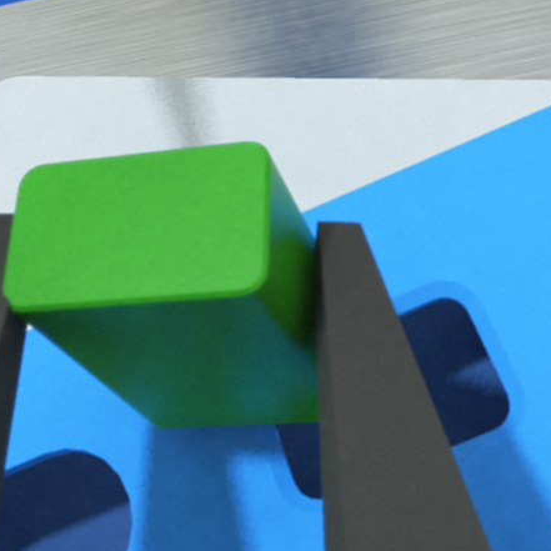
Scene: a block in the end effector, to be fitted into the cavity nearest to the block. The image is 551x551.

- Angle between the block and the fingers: 73°

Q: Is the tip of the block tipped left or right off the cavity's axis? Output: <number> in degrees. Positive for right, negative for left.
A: 1
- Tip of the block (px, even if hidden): (249, 362)
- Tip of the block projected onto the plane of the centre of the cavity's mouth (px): (255, 368)
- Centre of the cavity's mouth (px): (380, 393)

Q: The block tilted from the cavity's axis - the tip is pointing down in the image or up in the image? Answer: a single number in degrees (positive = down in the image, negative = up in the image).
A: 4

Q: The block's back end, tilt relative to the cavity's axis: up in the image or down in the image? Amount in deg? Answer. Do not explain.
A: Up, 4°

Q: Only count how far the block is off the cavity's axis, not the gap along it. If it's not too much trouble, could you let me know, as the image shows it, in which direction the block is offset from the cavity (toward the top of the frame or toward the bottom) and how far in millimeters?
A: Toward the top of the frame, 4.6 mm

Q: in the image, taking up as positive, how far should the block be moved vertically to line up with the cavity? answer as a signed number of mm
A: -4.6 mm

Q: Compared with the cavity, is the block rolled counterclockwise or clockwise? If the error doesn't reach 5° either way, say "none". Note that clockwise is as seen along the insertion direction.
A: Clockwise

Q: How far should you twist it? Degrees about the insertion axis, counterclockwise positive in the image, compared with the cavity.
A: +20
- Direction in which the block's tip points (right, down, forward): [0.28, 0.49, 0.83]
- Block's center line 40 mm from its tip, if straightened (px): (158, 268)
